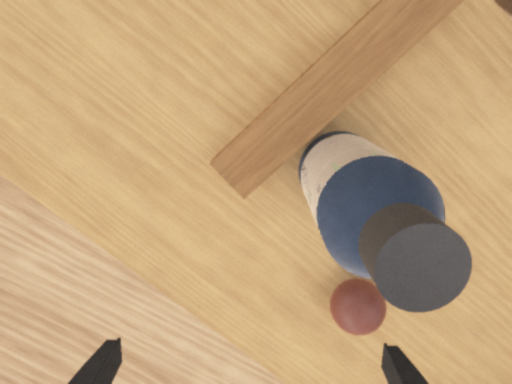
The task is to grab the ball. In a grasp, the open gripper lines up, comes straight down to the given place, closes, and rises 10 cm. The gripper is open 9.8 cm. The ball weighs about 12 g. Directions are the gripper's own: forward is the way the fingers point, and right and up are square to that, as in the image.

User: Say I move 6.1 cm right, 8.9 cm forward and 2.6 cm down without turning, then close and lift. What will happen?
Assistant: It's held firmly, and lifts cleanly.

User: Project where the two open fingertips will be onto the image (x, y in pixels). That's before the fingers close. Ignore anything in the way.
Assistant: [273, 296] and [438, 300]

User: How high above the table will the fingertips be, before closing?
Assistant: 1.9 cm
